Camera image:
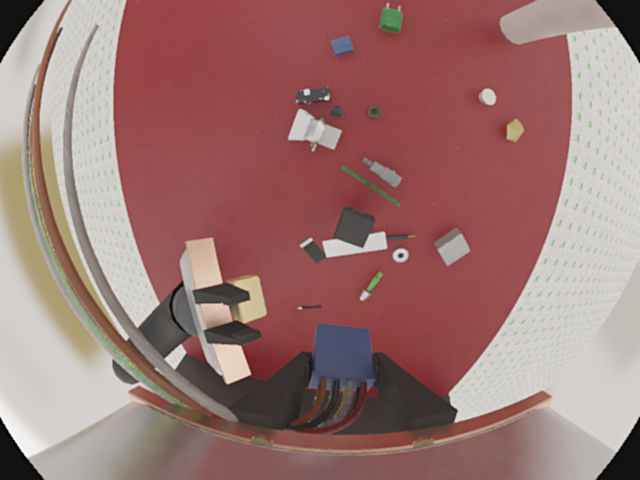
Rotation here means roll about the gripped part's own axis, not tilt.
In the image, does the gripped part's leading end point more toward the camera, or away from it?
away
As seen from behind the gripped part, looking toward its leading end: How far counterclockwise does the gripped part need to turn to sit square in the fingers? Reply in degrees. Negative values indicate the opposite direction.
11.5
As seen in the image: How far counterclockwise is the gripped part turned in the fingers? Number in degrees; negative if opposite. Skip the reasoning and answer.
-11.5
